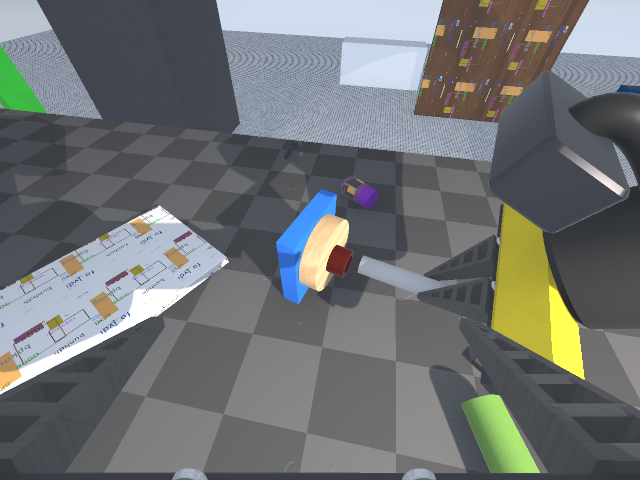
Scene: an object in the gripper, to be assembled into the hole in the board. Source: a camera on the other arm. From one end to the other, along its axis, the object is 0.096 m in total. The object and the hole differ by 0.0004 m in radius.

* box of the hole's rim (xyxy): [344, 255, 352, 273]
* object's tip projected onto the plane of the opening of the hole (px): (350,259)
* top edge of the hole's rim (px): (351,255)
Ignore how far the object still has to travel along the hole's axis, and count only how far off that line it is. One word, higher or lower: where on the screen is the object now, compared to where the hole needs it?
higher
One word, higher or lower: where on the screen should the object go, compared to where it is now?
lower
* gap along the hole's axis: 8 mm
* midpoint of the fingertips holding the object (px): (421,287)
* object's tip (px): (360,264)
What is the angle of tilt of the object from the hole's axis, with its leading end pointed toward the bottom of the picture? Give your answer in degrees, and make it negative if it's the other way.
2
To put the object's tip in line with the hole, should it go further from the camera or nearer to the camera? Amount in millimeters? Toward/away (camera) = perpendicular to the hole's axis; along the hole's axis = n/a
Hard to tell from this view: somewhere between 5 mm nearer and 13 mm further. I'd look again from closer, or from another side.
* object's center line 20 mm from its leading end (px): (387,273)
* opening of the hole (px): (348,264)
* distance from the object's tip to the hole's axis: 4 mm
